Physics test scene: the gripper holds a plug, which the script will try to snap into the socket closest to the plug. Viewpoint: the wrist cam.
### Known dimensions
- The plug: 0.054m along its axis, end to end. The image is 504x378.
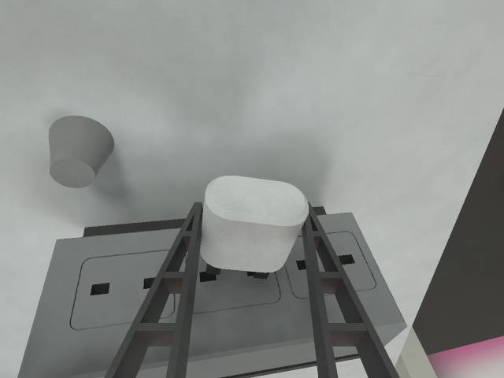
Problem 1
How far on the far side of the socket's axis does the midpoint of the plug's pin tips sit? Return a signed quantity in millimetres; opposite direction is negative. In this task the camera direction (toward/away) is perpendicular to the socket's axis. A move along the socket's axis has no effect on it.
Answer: -1
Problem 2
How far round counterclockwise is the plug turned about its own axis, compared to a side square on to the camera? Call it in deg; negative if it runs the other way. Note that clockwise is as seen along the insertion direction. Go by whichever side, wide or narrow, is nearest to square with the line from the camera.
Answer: 13
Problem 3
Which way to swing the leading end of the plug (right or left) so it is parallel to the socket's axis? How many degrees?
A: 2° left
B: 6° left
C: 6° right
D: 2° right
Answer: C
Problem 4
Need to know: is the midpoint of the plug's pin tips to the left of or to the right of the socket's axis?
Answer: Right
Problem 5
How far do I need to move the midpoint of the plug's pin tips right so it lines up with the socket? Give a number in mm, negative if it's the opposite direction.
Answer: -2
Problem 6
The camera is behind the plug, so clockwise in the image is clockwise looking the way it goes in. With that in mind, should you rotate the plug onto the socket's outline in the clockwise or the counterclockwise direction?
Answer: Rotate it in the counterclockwise direction.
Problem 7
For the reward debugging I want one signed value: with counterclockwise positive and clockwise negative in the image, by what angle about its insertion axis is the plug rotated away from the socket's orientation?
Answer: -10°
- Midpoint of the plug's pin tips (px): (236, 273)
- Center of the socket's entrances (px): (231, 273)
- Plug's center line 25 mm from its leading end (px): (245, 242)
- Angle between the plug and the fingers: 92°
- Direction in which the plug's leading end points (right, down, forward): [-0.18, 0.69, 0.71]
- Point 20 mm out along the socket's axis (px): (232, 250)
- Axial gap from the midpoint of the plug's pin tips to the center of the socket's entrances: 2 mm
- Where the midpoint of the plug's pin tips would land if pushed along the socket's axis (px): (236, 274)
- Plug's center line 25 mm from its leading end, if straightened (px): (239, 242)
